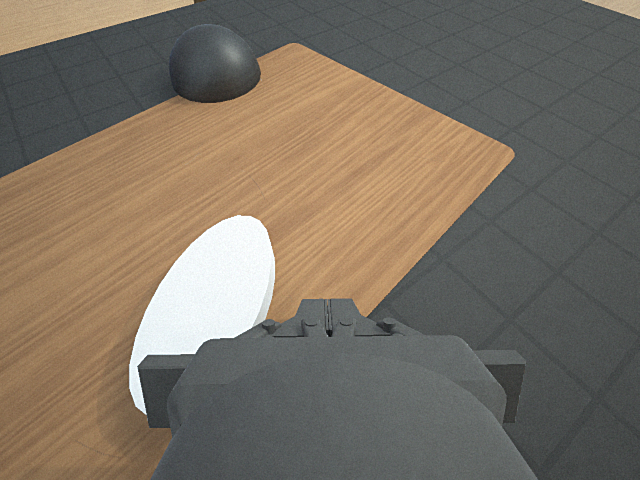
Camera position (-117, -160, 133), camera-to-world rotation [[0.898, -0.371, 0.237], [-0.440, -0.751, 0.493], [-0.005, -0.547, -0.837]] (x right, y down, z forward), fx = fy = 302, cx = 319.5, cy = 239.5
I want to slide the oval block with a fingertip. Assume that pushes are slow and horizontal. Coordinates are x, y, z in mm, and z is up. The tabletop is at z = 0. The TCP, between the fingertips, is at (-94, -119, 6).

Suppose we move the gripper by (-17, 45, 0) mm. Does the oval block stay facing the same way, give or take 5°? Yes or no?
No
